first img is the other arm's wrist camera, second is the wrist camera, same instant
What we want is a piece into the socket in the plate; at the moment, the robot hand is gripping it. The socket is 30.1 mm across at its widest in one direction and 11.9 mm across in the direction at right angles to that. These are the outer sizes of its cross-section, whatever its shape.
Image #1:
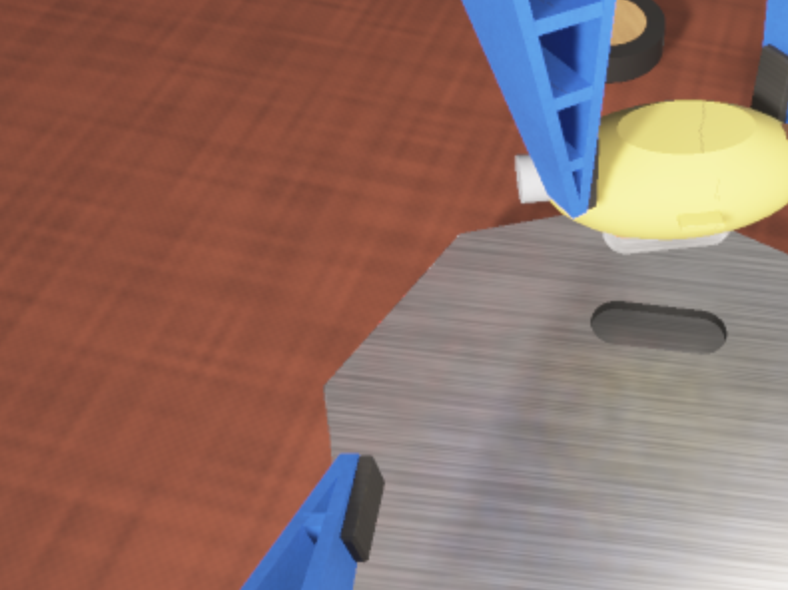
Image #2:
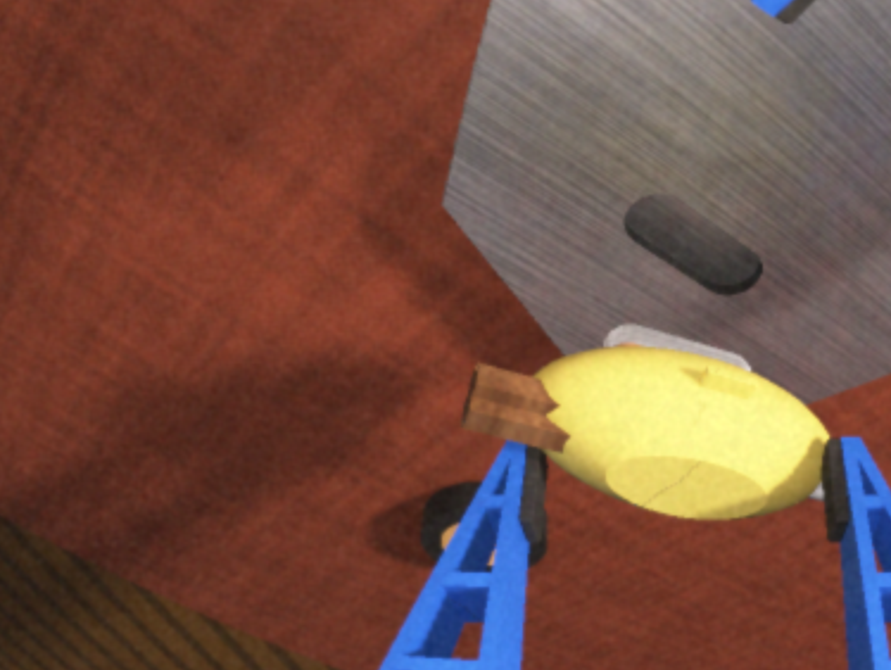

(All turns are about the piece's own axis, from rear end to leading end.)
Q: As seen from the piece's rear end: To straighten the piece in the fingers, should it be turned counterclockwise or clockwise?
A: Counterclockwise

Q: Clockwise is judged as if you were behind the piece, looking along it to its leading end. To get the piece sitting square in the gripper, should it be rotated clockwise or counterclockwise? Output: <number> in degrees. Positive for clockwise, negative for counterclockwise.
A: -24
